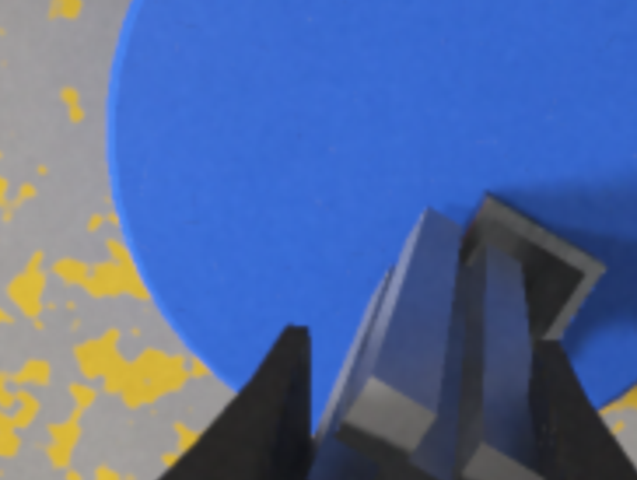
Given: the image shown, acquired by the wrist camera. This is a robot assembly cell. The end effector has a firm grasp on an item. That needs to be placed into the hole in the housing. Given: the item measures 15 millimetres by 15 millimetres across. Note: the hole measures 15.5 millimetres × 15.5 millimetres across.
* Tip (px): (445, 280)
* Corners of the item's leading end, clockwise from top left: (427, 205), (521, 262), (463, 352), (371, 297)
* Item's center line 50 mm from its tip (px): (428, 384)
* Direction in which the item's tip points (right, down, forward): [0.04, -0.30, 0.95]
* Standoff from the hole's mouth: 2.4 mm
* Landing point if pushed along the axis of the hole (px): (444, 275)

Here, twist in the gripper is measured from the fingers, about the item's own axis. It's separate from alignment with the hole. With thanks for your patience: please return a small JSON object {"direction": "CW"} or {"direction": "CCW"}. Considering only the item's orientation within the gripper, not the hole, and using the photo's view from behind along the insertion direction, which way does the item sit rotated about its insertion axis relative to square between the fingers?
{"direction": "CW"}

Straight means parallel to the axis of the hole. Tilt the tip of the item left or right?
Left

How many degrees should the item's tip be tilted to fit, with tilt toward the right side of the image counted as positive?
-4°

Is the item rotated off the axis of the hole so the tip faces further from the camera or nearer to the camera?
Further

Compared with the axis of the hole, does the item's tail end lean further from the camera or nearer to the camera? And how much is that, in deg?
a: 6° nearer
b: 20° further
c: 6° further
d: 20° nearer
a

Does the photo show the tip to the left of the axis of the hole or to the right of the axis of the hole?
Left

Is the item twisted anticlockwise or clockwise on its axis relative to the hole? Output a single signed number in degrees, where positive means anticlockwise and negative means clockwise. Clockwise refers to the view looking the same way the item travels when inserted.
0

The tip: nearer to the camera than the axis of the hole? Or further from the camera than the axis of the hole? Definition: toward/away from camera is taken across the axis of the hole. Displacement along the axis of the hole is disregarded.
Nearer

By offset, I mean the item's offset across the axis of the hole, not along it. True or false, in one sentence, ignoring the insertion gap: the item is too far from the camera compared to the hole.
False, it is not too far from the camera.
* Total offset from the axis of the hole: 9.7 mm
